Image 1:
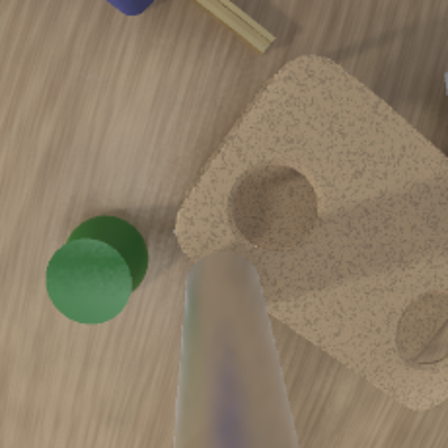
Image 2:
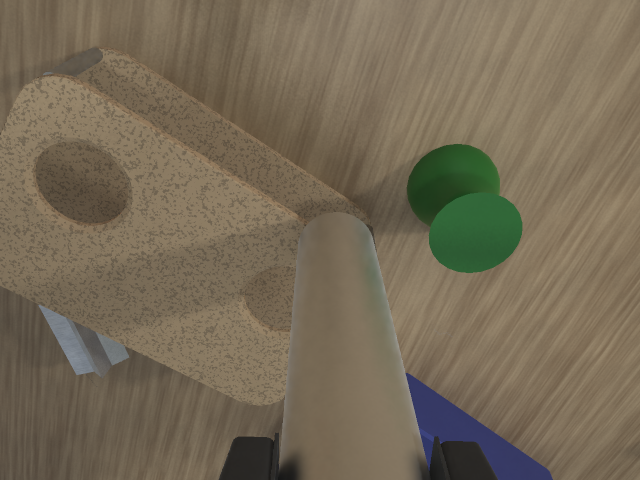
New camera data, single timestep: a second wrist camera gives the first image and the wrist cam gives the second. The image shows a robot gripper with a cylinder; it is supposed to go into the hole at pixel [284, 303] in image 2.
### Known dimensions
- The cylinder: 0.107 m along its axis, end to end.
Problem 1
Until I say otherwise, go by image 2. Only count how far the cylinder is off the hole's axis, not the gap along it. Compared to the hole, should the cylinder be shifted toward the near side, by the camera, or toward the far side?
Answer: Toward the far side, 26.5 mm.
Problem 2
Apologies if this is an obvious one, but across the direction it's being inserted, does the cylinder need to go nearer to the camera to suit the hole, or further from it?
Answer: further
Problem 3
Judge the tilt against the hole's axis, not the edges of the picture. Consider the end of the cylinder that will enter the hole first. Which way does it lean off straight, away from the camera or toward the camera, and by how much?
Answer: Away from the camera, 8°
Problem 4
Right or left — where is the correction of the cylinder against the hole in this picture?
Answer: Left
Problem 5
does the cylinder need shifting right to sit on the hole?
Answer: no
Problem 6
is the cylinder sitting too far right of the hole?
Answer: yes
